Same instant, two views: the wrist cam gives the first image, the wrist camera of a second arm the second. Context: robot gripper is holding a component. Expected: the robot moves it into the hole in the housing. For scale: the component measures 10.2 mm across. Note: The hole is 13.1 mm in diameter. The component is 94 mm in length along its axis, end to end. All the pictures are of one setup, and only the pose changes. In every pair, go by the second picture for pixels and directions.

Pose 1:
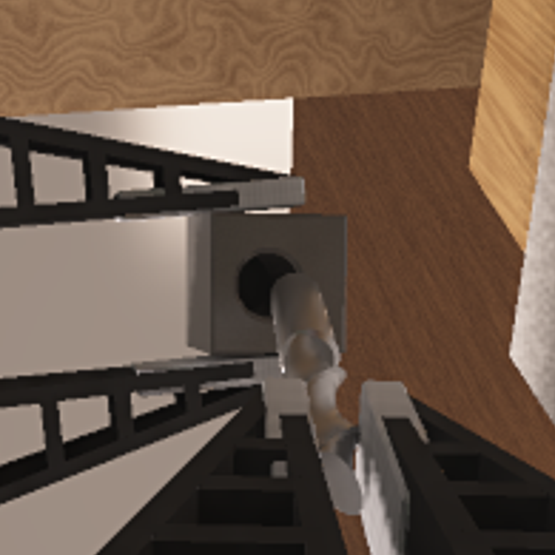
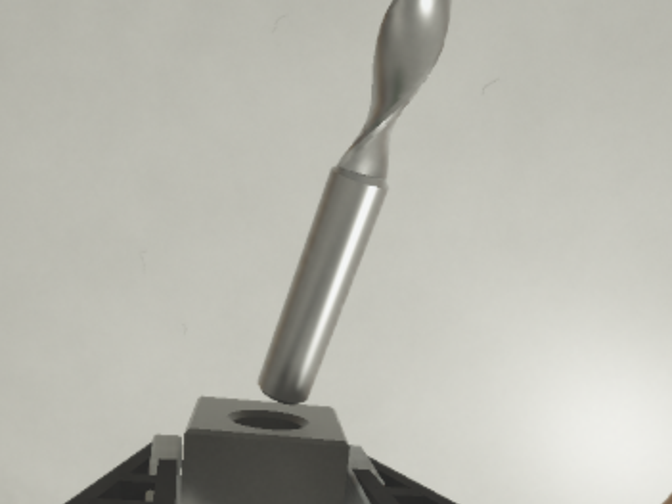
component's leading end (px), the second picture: (281, 393)
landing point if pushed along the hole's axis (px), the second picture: (279, 415)

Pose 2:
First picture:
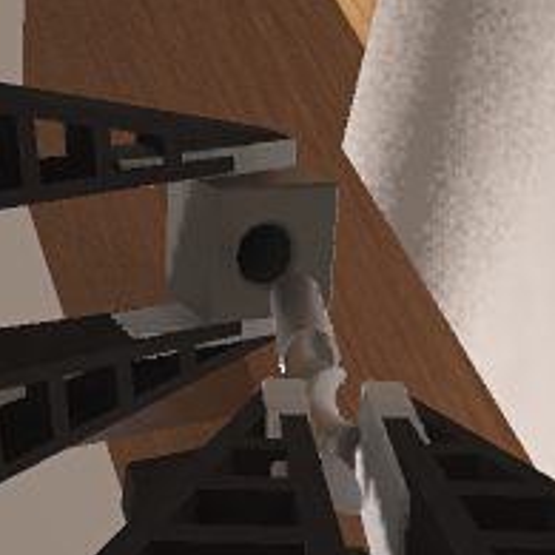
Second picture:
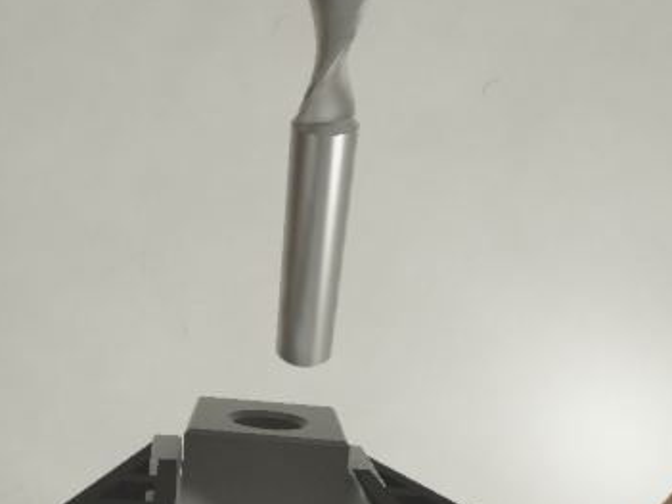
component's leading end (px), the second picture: (303, 354)
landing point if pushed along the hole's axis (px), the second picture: (296, 421)
